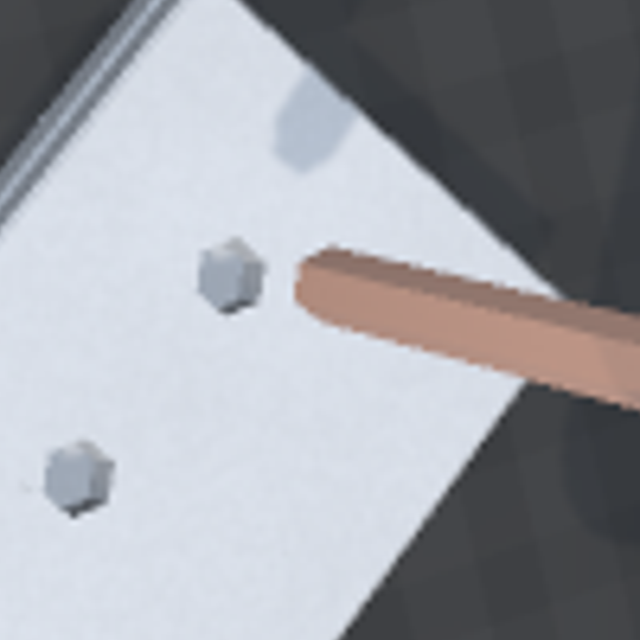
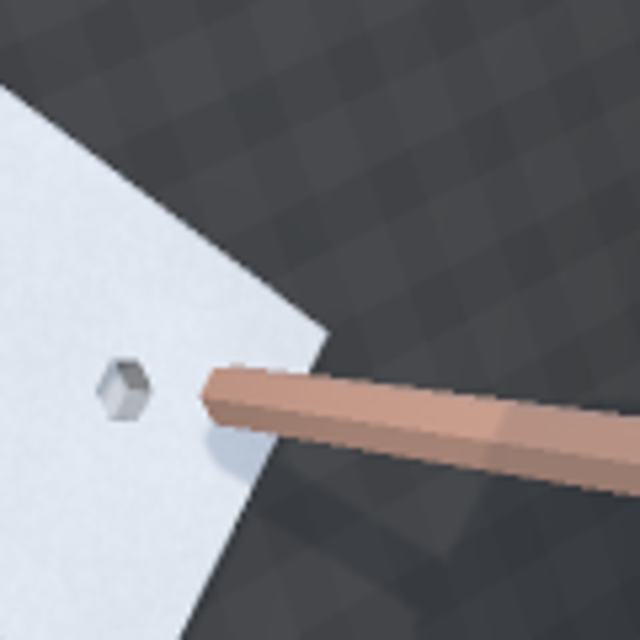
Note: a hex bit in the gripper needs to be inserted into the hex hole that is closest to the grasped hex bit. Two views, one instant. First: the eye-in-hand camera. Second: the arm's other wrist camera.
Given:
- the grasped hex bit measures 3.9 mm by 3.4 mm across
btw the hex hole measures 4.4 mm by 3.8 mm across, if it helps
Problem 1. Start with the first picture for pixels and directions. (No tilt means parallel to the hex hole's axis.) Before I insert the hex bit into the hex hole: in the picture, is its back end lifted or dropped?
Dropped

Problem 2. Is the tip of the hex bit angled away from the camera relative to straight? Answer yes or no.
no
